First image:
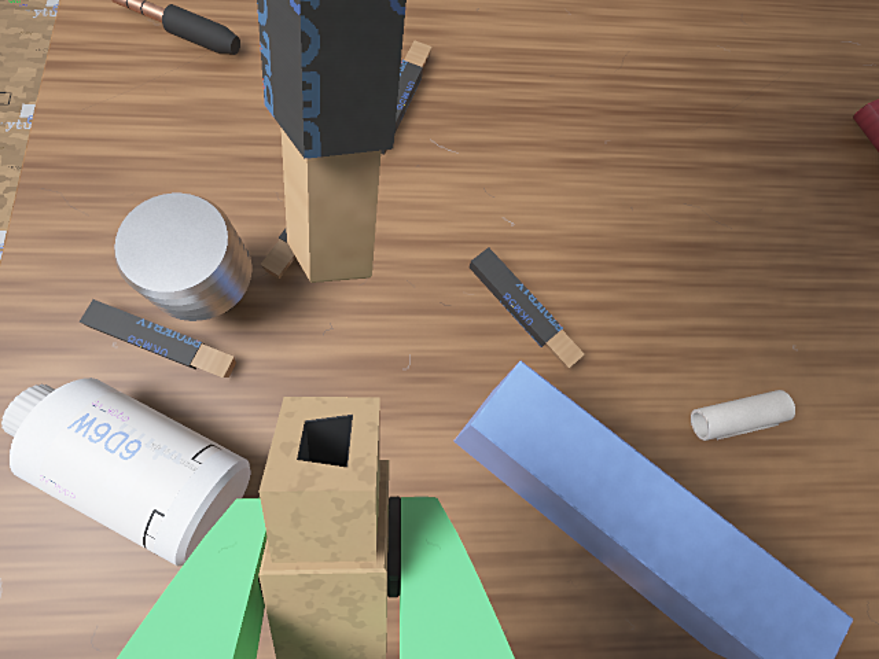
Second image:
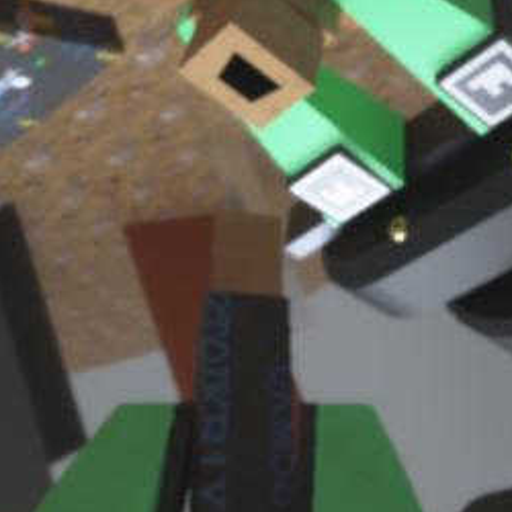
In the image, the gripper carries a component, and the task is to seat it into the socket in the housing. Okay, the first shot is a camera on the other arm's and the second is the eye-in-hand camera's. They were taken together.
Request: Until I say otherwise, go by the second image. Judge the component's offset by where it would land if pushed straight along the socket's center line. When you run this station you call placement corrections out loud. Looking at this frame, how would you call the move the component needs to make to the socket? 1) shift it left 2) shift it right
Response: 1
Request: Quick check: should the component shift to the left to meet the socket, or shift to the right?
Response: It should shift to the left.
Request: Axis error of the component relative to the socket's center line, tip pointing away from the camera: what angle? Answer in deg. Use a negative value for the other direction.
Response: -0.8
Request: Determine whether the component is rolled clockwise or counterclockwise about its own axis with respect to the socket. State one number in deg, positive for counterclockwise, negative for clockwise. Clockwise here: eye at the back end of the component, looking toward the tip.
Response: +26.7
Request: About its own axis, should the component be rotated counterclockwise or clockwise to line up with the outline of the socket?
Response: clockwise
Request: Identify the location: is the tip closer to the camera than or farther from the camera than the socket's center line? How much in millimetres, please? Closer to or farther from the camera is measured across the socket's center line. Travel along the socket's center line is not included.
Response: 0 mm
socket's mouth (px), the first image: (325, 439)
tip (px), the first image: (326, 258)
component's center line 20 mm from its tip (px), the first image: (327, 45)
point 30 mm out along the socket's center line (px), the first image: (310, 237)
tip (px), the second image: (243, 225)
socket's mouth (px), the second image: (246, 80)
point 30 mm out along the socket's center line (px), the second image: (207, 216)
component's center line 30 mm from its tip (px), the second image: (242, 432)
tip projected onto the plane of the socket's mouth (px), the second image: (276, 89)
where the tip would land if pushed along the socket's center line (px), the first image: (339, 464)
